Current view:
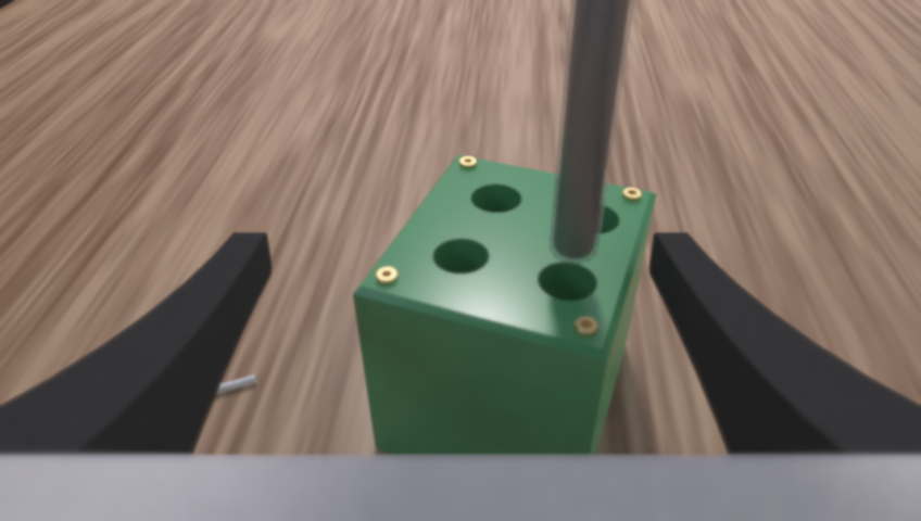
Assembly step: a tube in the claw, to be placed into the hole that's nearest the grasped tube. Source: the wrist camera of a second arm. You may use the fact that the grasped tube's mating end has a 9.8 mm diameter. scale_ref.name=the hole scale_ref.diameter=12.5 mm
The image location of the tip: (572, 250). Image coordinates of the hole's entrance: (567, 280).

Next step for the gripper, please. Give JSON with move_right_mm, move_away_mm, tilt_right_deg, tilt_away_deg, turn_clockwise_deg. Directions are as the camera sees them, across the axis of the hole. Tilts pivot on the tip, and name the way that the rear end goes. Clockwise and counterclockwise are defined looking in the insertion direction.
{"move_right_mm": -0.4, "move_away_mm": -0.9, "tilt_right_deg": 0, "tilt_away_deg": 0, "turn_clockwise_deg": 0}

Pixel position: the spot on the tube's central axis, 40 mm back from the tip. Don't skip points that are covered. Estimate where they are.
(595, 63)

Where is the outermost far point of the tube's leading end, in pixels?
(574, 237)

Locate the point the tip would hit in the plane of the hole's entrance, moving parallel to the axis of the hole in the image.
(569, 278)

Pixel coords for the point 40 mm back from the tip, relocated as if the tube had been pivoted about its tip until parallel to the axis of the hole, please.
(595, 63)

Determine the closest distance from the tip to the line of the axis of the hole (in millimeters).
1.0 mm
